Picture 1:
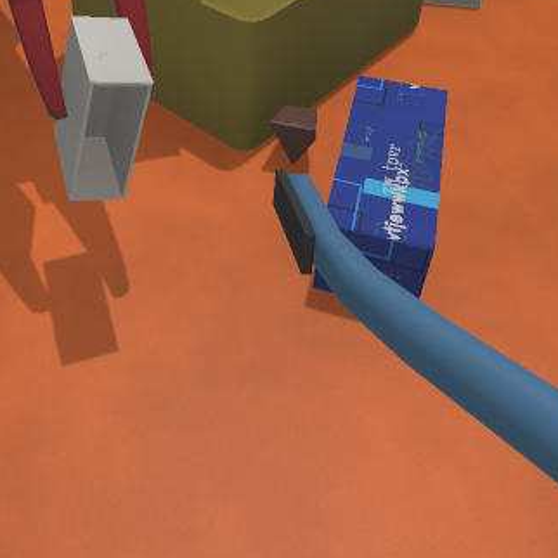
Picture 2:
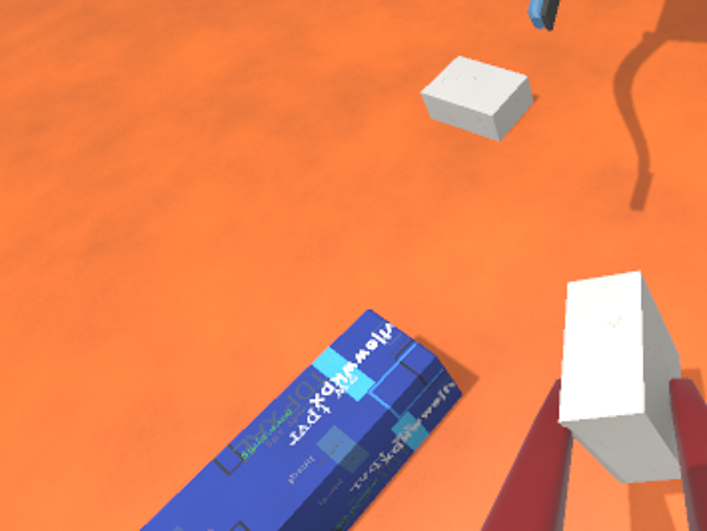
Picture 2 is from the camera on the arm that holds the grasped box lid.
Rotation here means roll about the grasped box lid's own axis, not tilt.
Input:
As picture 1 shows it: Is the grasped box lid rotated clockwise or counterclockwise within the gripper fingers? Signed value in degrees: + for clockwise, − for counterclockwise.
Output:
16
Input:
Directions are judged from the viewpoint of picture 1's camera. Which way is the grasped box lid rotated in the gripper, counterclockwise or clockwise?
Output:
Clockwise
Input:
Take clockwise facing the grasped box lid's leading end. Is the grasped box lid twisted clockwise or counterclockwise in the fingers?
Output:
Clockwise
